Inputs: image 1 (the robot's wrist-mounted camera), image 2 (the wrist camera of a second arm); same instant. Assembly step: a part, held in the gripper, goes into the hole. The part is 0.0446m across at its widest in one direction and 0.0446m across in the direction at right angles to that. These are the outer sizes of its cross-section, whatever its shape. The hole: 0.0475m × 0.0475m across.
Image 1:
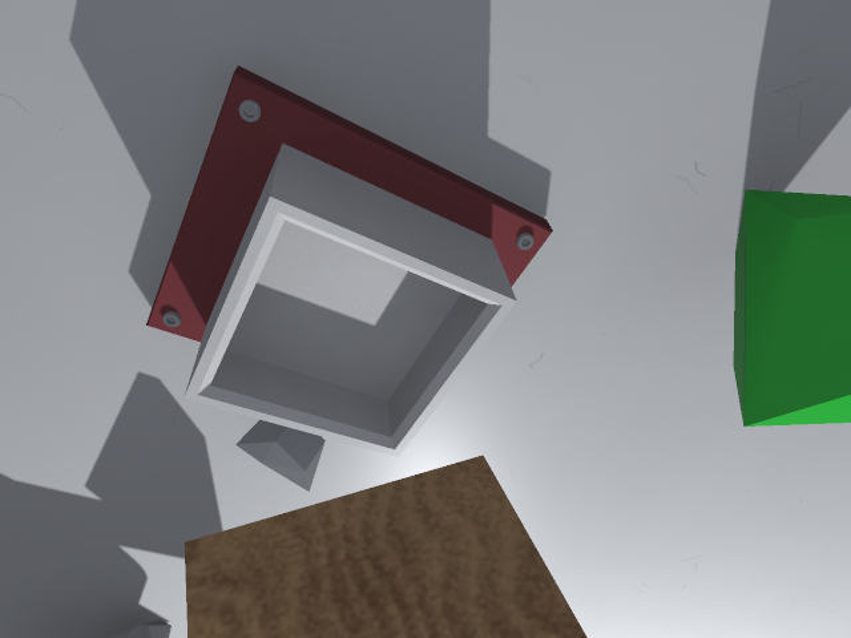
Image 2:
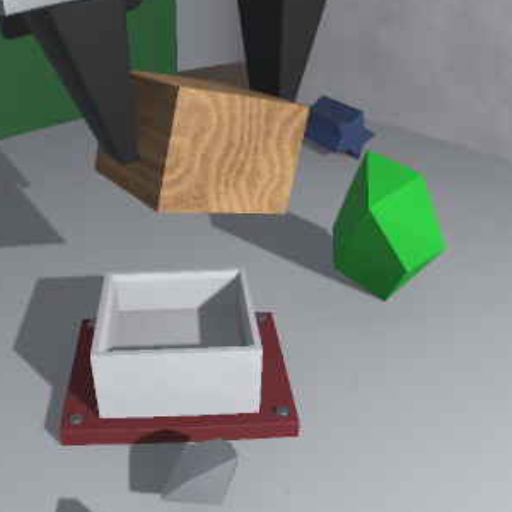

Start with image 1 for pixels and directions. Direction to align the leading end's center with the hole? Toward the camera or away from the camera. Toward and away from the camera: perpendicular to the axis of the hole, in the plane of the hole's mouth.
Toward
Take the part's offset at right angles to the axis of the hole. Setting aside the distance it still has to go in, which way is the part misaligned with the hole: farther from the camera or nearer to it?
Farther
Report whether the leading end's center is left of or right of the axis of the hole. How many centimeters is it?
0.12 cm right
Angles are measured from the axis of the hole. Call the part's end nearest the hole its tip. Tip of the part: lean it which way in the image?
Right
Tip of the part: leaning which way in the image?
Left
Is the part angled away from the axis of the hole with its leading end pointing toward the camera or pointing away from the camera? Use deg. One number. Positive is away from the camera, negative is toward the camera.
+2
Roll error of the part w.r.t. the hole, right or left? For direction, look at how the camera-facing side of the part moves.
Left
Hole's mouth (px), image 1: [346, 351]
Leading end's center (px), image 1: [354, 576]
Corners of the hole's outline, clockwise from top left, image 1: [284, 225], [489, 309], [391, 443], [208, 391]
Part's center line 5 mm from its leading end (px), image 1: [362, 603]
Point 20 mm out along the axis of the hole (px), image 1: [346, 416]
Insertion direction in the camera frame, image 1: [-0.11, -0.60, 0.79]
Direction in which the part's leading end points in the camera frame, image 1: [-0.34, -0.56, 0.75]
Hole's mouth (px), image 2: [175, 307]
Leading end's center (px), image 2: [186, 190]
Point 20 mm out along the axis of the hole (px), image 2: [173, 258]
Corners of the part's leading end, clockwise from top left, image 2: [94, 170], [208, 174], [285, 214], [157, 212]
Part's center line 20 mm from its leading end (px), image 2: [198, 128]
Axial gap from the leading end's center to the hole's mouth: 4.80 cm
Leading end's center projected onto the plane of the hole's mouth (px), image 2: [190, 319]
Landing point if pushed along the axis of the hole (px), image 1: [351, 382]
